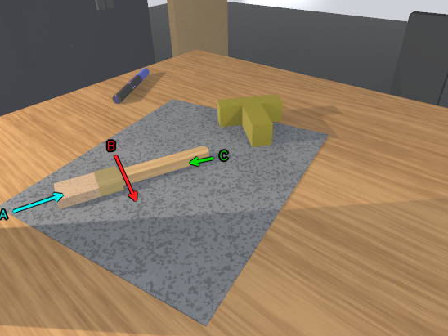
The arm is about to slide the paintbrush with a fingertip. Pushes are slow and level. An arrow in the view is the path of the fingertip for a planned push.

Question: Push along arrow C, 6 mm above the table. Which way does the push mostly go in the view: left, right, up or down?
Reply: left

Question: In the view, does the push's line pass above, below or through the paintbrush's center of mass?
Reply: Through it

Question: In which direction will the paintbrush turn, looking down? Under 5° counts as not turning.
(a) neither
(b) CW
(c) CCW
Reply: a
